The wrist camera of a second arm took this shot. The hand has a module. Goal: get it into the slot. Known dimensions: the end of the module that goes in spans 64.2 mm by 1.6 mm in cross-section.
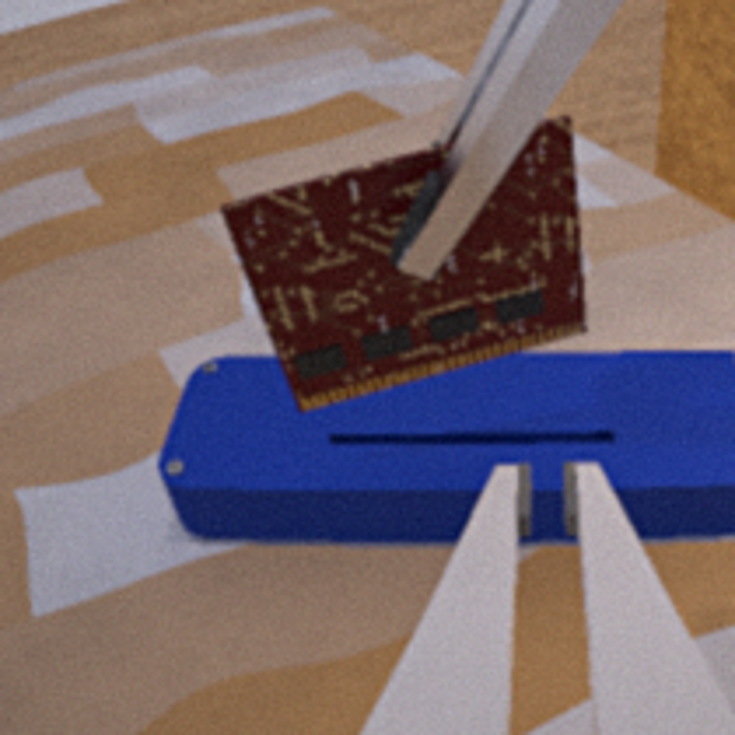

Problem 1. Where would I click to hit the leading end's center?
(444, 370)
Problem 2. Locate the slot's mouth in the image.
(470, 438)
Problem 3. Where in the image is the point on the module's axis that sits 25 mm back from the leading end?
(423, 281)
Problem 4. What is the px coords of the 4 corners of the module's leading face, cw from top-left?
(304, 407), (580, 329), (582, 334), (305, 412)
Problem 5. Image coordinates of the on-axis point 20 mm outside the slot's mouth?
(467, 373)
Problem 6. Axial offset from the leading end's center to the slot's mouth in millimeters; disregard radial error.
21.1 mm
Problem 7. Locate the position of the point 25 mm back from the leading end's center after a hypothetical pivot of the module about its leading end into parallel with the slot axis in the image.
(437, 274)
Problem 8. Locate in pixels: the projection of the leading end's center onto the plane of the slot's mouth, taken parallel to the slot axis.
(449, 439)
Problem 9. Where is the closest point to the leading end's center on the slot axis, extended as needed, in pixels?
(467, 369)
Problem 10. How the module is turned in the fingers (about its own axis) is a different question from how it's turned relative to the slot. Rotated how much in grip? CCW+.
+14°
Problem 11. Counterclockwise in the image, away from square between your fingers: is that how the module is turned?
Yes
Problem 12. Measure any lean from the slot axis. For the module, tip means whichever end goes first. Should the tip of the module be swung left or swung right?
It should be swung left.
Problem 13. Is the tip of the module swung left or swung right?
It's swung right.
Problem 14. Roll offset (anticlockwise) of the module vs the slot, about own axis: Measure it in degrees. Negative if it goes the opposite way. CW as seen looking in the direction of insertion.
15
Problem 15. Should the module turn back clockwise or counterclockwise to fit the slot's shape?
clockwise
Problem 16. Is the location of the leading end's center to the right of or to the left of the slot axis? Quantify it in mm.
4.9 mm left
